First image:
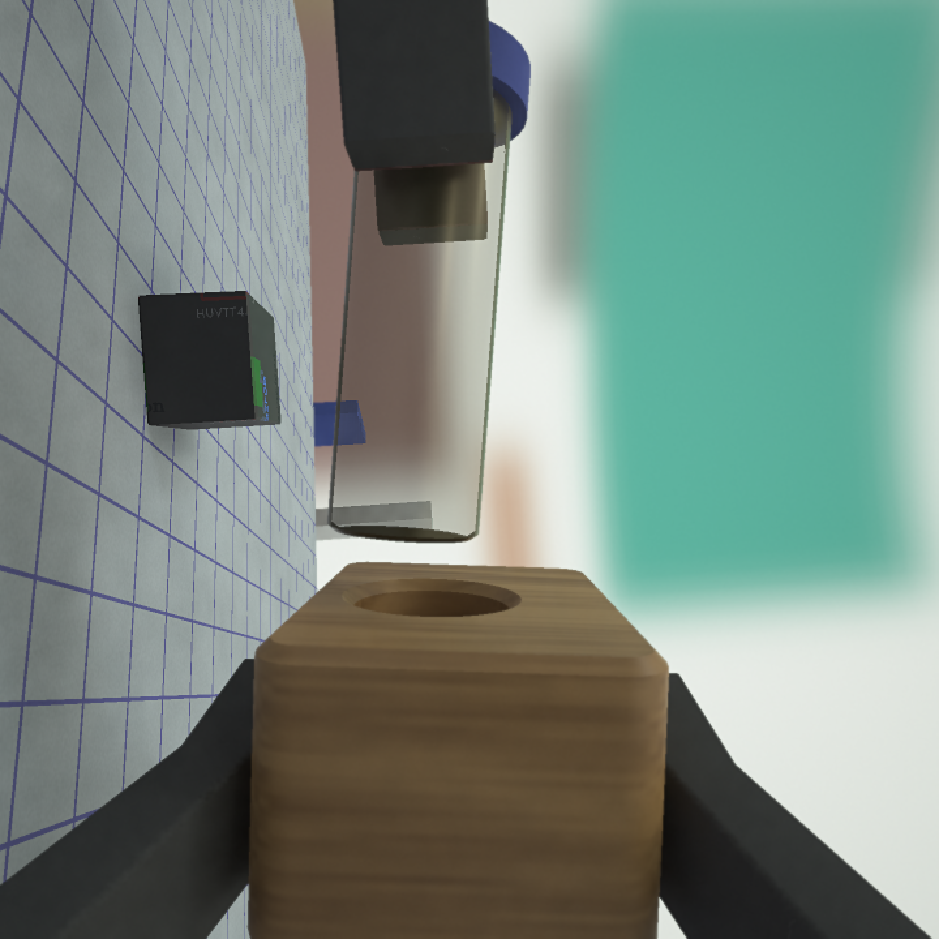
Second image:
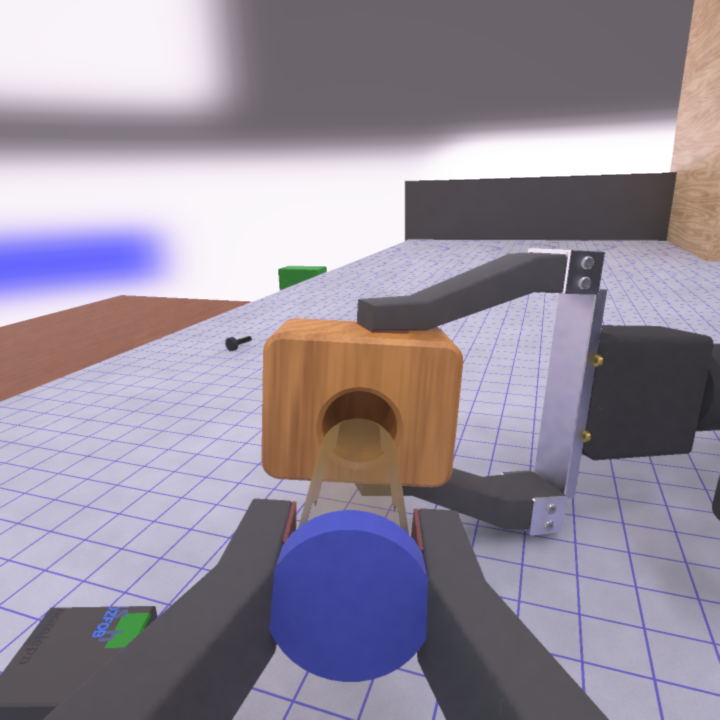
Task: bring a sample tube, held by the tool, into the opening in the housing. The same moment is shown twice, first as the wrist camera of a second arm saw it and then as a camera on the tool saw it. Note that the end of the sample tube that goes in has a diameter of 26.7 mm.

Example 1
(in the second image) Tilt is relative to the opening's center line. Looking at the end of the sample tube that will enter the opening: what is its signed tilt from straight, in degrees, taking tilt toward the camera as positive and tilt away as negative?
-3°
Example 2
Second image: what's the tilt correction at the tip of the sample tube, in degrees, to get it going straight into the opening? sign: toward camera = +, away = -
+3°
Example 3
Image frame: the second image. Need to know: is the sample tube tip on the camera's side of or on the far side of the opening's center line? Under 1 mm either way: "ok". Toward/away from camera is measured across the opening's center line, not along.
far side
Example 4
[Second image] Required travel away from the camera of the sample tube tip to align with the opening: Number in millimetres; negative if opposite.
-5.5
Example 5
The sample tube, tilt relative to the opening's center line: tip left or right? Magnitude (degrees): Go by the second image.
right, 1°
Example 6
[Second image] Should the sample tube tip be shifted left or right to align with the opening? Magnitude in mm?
right, 0.4 mm
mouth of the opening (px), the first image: (432, 595)
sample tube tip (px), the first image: (403, 533)
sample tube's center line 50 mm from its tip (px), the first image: (425, 250)
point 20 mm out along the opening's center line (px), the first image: (436, 482)
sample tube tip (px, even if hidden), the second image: (358, 455)
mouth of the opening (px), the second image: (359, 429)
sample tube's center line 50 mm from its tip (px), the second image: (353, 525)
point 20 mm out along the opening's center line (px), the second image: (359, 450)
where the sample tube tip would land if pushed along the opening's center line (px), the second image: (358, 443)
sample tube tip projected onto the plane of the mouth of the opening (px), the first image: (401, 594)
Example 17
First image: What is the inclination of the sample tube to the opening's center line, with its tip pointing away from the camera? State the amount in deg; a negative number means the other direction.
-1
